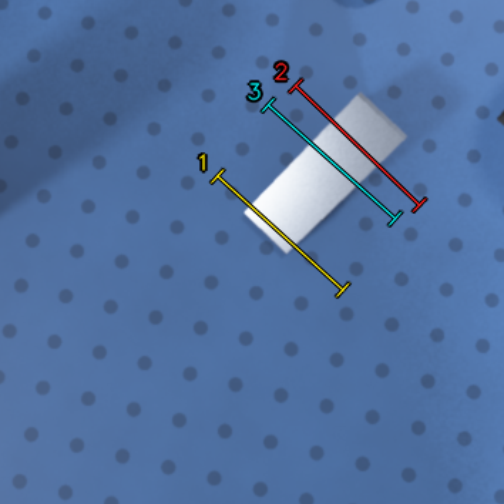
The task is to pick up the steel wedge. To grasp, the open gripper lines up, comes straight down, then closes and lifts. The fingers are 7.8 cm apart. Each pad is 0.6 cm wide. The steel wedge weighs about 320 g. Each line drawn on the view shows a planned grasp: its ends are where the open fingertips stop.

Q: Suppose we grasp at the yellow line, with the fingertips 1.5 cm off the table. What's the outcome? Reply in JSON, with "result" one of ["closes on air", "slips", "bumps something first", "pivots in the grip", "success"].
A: {"result": "closes on air"}
